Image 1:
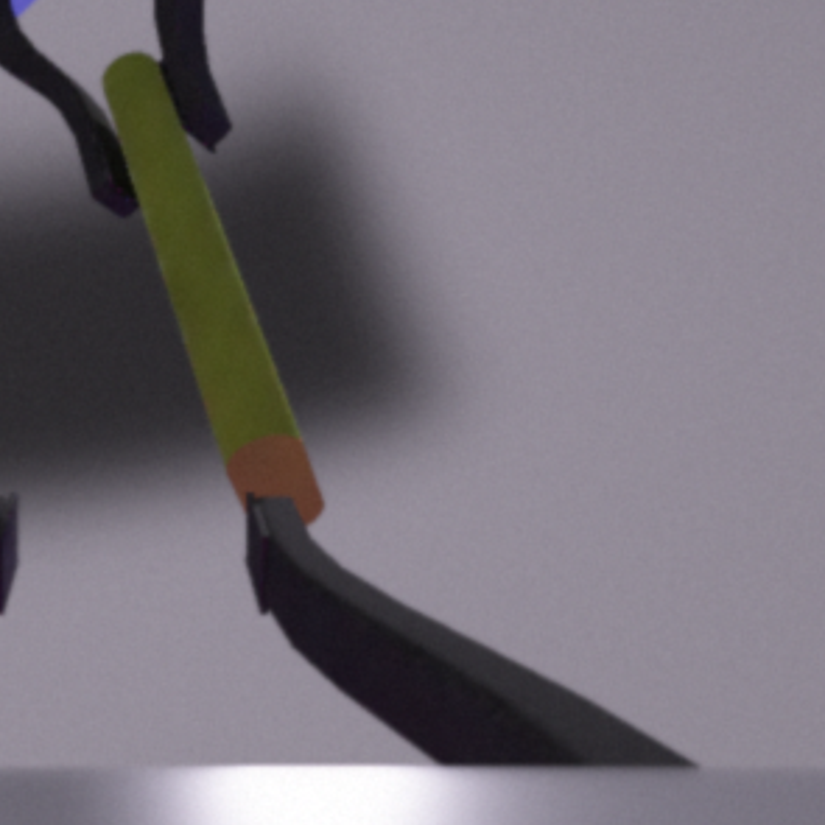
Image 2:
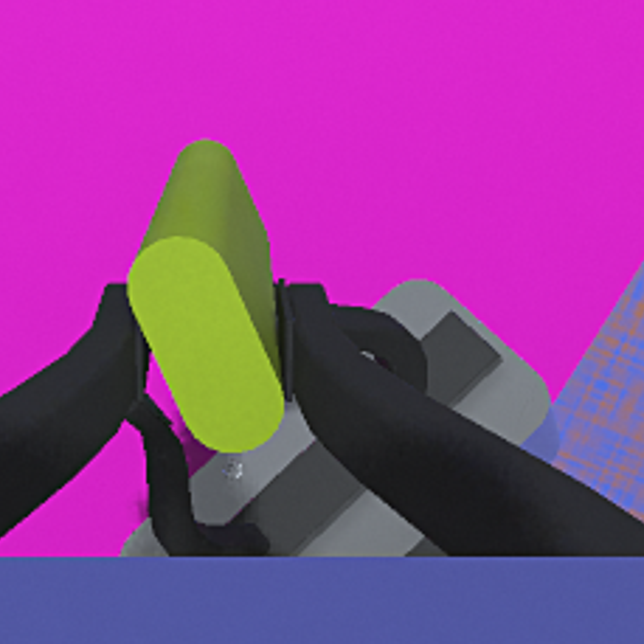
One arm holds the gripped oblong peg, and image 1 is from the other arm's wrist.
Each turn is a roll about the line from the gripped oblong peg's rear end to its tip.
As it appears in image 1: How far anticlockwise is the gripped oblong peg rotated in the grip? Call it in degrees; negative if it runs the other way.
-24
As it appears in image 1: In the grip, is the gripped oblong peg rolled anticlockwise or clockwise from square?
clockwise
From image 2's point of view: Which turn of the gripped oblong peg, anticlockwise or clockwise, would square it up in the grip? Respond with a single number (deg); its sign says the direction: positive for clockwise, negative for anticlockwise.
24
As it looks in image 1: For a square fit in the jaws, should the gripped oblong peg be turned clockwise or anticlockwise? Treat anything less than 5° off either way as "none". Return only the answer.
anticlockwise
